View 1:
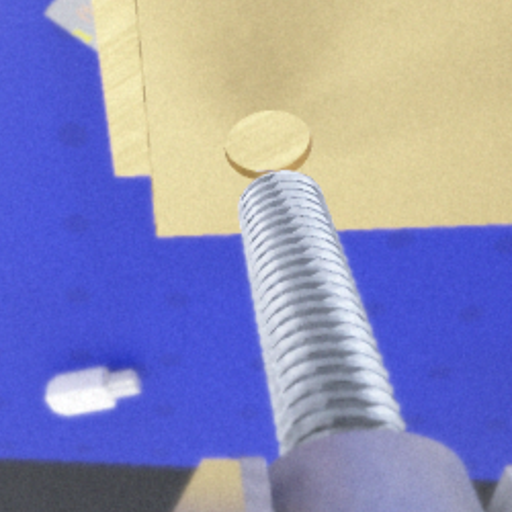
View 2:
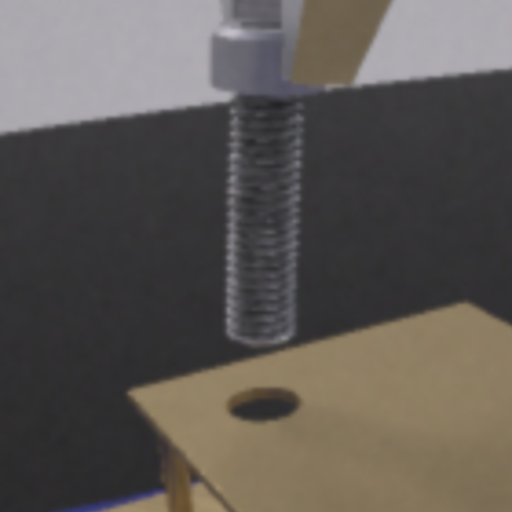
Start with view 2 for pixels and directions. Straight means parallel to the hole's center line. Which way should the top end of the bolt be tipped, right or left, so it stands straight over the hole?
It should be tipped left.
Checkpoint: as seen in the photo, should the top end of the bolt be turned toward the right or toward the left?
left
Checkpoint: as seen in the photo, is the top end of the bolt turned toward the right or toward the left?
right
